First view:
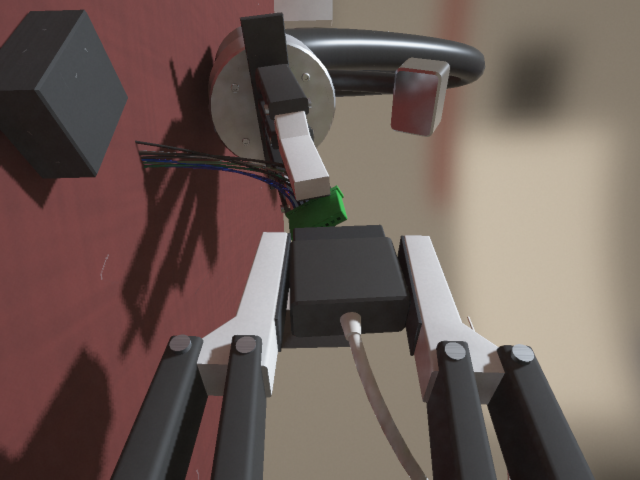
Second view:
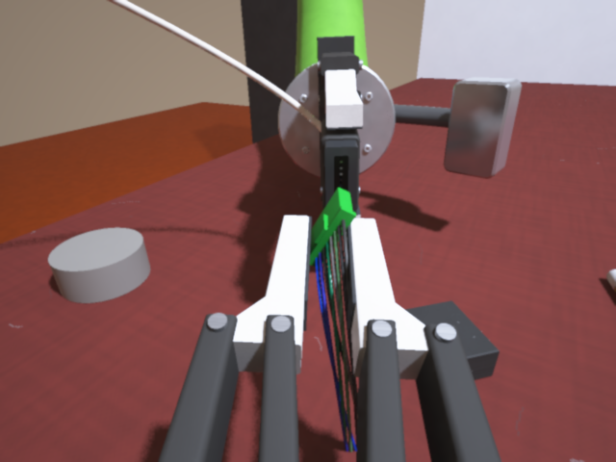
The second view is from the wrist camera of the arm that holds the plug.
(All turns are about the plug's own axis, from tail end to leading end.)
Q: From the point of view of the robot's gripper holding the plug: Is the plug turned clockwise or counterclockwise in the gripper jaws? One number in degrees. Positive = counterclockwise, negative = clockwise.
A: -26
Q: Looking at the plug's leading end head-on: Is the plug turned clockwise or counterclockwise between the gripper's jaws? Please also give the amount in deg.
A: 26° counterclockwise
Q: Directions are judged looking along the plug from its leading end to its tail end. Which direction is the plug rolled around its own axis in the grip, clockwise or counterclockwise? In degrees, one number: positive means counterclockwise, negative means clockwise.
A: 26
